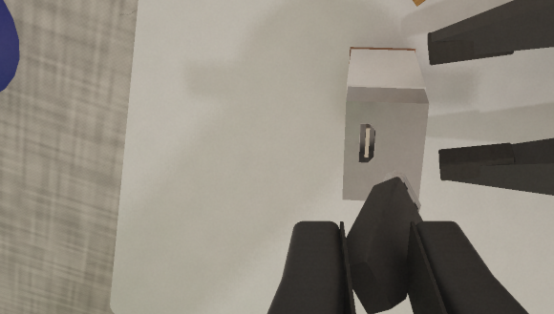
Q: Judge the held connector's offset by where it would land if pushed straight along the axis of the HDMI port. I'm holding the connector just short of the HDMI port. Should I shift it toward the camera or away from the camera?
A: I should shift it away from the camera.
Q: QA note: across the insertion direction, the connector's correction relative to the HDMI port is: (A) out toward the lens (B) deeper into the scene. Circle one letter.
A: B
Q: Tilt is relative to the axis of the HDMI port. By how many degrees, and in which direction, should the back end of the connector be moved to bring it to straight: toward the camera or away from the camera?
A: 2.3°, away from the camera
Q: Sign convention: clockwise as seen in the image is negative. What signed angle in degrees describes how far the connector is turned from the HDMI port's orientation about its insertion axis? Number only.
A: 31.3
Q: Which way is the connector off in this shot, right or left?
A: It's off to the right.
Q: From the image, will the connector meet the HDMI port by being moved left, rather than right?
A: Yes
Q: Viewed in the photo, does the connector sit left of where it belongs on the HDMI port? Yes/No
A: No
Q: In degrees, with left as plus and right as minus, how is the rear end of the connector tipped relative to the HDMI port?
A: +12.6°
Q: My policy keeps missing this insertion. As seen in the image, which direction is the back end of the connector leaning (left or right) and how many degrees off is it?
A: Left, 12.6 degrees
